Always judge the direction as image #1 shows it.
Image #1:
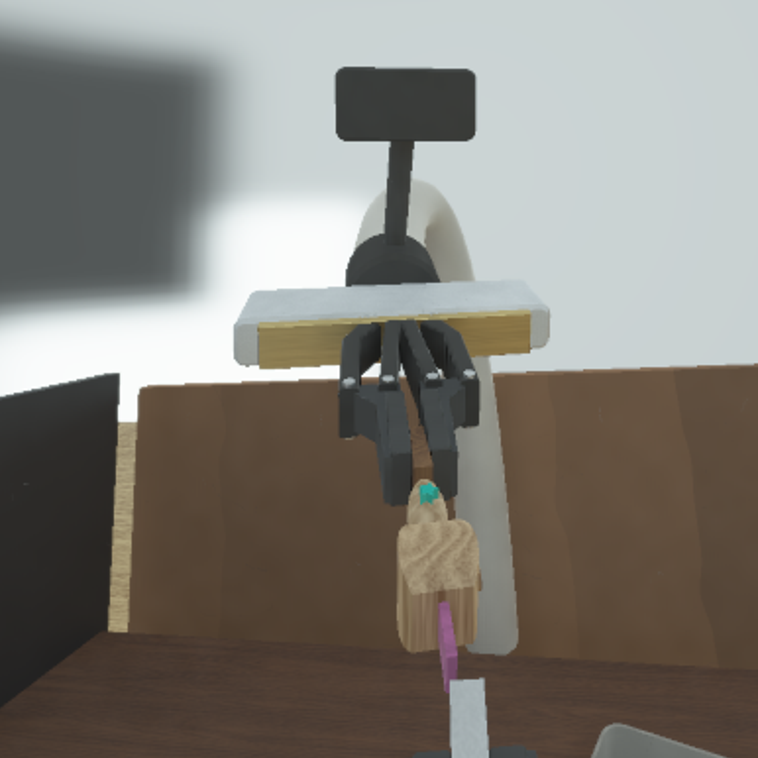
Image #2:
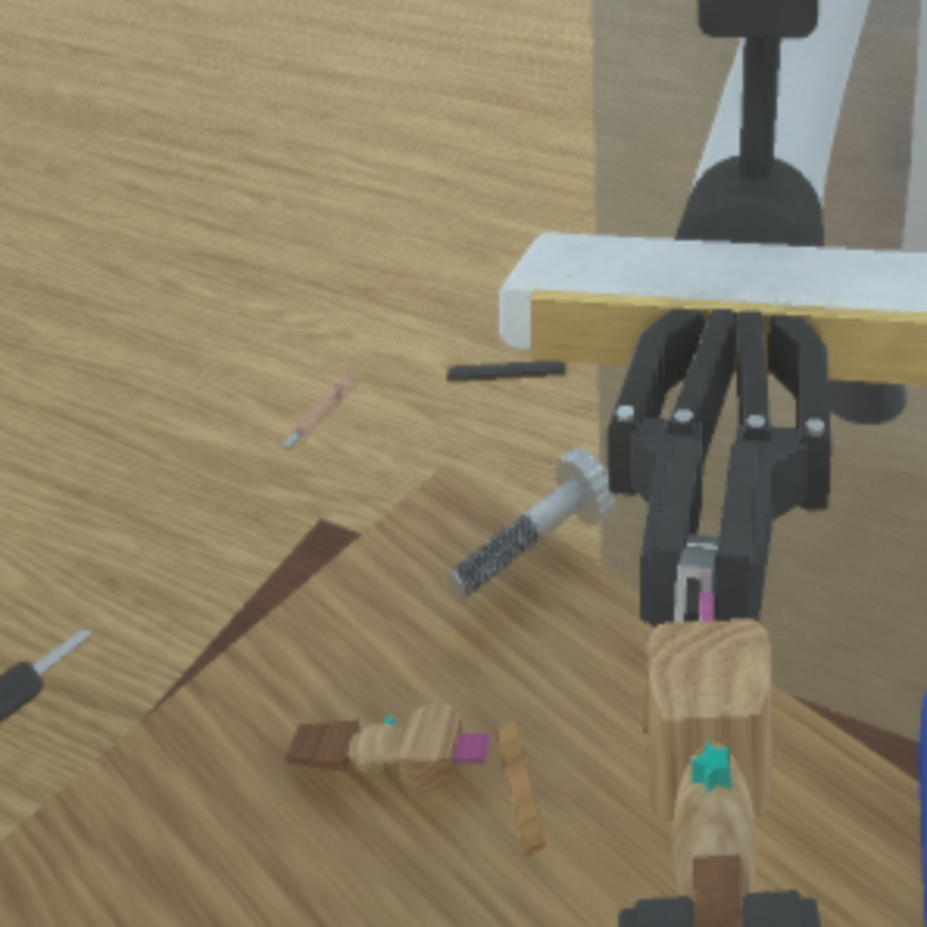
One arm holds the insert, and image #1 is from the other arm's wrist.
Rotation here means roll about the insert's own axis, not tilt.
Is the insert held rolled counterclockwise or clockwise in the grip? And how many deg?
0 deg

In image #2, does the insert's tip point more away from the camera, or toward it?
Away
